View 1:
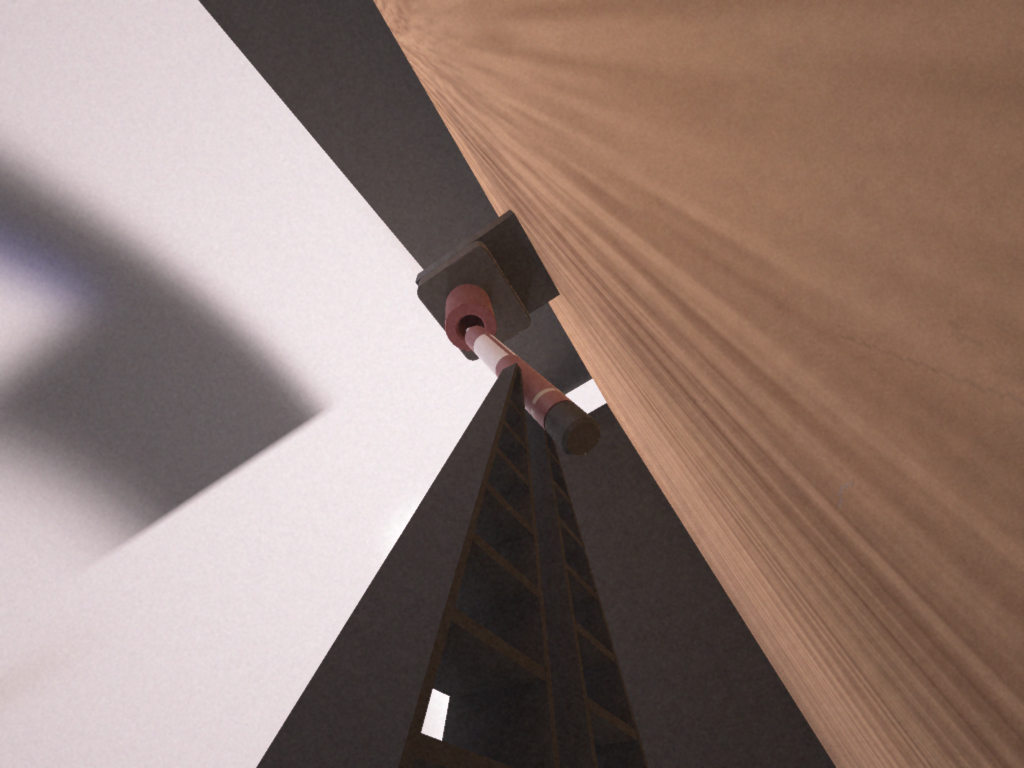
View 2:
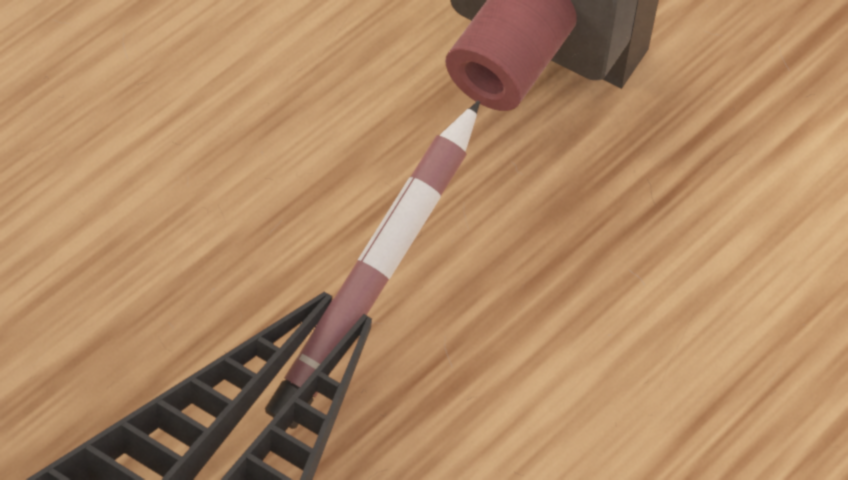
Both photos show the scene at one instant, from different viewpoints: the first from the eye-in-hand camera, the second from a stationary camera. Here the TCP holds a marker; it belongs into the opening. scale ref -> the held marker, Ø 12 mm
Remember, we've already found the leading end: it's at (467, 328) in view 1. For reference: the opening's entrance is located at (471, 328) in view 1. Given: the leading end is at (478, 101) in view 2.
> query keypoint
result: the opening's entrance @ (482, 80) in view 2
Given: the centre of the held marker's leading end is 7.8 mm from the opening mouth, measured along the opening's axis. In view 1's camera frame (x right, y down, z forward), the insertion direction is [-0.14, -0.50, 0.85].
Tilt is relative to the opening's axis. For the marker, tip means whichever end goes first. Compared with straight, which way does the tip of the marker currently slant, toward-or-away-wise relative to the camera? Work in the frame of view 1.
Away from the camera
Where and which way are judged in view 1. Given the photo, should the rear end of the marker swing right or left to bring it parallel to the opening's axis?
Left
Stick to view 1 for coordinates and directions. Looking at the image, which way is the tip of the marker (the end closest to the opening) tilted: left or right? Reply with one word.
left
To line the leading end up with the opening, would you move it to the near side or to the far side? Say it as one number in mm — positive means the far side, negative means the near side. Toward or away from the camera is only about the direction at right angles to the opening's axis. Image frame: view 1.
+3
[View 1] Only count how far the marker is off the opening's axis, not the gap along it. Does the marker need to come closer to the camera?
No.
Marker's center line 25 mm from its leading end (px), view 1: (480, 341)
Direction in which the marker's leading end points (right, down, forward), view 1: [-0.35, -0.36, 0.86]
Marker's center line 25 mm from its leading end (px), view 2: (439, 164)
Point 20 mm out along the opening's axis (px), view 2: (450, 123)
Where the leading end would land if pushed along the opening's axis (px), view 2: (490, 84)
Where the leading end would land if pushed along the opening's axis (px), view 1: (467, 323)
